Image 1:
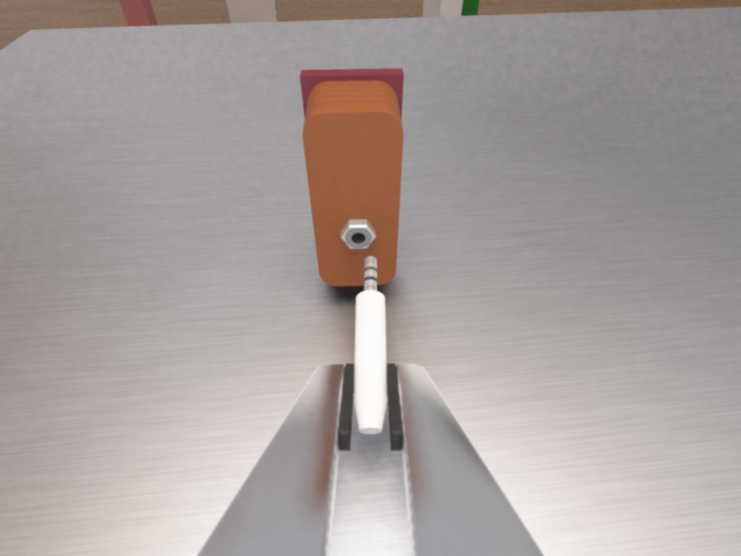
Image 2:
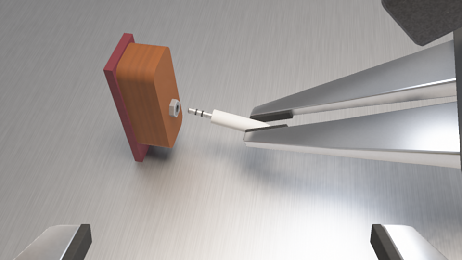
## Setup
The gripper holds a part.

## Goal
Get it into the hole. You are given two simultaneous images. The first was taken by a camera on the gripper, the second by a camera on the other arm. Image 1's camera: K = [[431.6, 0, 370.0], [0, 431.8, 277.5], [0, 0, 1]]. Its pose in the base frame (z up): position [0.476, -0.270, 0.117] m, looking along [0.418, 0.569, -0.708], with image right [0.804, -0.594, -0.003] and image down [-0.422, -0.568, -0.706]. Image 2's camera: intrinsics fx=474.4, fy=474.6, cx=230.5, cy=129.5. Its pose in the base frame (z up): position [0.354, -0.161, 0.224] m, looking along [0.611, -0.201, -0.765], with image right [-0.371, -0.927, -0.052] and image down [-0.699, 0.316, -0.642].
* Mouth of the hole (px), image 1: (358, 238)
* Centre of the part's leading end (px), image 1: (370, 258)
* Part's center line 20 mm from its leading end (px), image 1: (370, 317)
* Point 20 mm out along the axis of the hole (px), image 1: (359, 287)
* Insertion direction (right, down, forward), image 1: [-0.03, -0.71, 0.71]
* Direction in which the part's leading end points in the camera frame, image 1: [0.00, -0.81, 0.59]
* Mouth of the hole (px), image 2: (177, 108)
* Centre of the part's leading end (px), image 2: (188, 109)
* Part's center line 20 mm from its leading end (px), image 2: (223, 119)
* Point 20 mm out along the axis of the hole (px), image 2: (212, 113)
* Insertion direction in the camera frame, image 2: [-0.97, -0.14, 0.18]
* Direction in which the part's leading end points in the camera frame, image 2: [-0.96, -0.26, 0.08]
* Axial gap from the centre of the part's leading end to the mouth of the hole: 5 mm
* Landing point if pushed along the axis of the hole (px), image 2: (179, 108)
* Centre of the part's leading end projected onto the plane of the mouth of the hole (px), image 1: (369, 247)

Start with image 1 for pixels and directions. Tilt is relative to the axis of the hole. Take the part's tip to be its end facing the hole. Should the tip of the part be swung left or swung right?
It should be swung left.

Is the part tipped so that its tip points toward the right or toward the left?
Its tip points toward the right.

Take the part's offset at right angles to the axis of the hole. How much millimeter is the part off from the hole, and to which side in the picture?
3 mm to the right

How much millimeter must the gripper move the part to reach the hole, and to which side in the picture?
3 mm to the left

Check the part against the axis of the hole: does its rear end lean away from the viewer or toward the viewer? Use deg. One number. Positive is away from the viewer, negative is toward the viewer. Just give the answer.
+8.7

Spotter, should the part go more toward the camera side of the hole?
Yes

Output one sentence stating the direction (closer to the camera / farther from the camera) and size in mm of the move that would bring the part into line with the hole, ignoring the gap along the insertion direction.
Move it 4 mm closer to the camera.

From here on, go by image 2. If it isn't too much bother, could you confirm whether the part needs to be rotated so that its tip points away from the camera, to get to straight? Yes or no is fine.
Yes

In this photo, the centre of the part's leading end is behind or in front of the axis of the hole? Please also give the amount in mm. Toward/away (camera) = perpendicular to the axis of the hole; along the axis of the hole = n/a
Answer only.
5 mm behind
